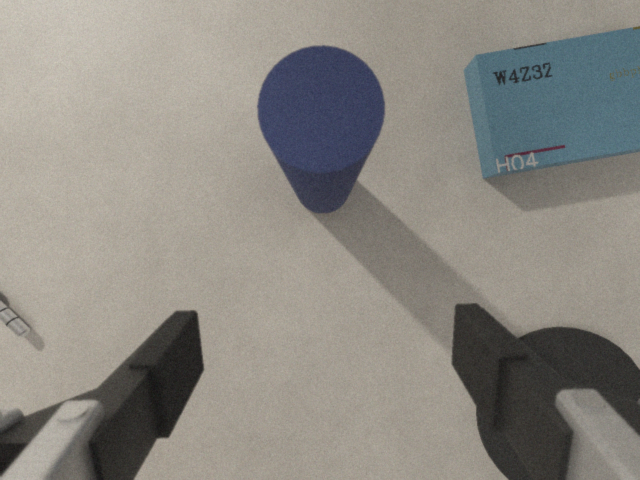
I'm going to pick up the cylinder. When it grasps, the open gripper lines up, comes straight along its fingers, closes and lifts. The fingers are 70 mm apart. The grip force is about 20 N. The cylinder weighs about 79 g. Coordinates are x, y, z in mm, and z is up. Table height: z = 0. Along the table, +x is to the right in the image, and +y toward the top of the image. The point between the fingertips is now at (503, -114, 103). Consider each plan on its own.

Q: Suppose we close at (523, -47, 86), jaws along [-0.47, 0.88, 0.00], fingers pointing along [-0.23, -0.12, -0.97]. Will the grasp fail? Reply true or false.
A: true

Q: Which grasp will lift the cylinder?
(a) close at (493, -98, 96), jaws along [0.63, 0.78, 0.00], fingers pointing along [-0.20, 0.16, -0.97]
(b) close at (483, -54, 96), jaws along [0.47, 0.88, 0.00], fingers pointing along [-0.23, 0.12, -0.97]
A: (b)

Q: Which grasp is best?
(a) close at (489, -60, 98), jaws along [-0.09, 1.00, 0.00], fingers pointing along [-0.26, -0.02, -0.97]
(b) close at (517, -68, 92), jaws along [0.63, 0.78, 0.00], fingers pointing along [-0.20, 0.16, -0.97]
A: (a)

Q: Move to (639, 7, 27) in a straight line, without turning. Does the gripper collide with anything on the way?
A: Yes.

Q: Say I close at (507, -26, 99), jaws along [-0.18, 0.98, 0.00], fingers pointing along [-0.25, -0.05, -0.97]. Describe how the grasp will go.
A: A finger hits the cylinder on the way in.

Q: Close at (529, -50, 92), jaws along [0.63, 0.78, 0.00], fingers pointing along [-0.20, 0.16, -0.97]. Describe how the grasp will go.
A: A finger catches its edge, and pushes it aside.

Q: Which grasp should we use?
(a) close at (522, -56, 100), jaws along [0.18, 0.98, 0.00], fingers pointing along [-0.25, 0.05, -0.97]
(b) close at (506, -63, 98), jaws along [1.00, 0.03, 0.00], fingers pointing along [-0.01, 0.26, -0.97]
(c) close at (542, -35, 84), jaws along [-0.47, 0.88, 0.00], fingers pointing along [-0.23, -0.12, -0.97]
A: (b)

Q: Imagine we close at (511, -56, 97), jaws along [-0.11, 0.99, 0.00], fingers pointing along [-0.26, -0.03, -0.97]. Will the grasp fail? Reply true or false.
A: false

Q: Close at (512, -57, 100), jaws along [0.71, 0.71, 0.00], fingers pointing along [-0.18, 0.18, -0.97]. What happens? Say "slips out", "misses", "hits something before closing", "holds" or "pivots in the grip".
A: holds
